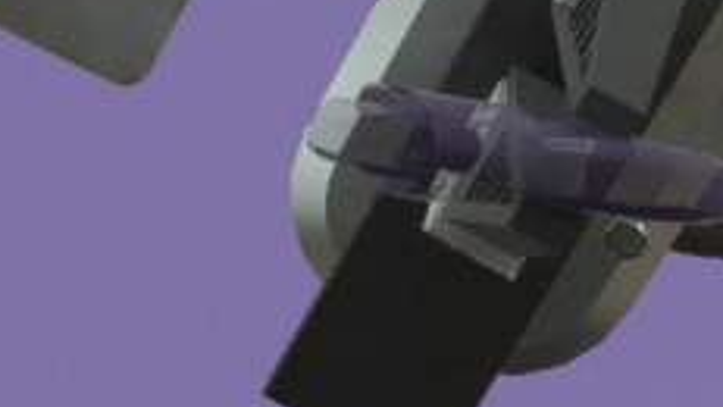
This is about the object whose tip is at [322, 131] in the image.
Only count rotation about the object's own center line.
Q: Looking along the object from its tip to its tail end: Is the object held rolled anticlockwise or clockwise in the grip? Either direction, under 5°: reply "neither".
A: Anticlockwise
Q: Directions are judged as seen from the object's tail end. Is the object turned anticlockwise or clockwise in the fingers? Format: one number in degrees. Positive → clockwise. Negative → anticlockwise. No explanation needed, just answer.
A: 16.2
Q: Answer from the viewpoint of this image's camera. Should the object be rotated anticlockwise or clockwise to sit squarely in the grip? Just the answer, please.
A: Clockwise
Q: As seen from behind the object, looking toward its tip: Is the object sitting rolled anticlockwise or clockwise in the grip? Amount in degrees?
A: Clockwise, 16.2°
